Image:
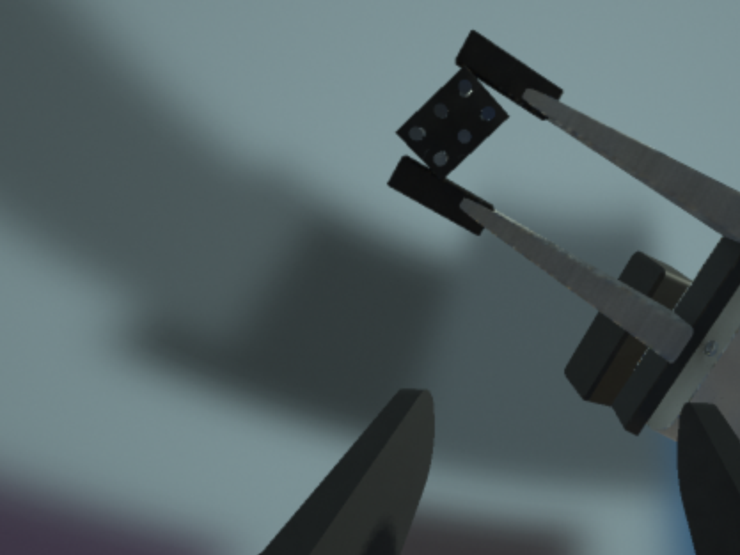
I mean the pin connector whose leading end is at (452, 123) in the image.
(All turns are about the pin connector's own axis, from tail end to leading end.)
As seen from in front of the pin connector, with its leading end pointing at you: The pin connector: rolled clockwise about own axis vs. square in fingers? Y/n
Yes
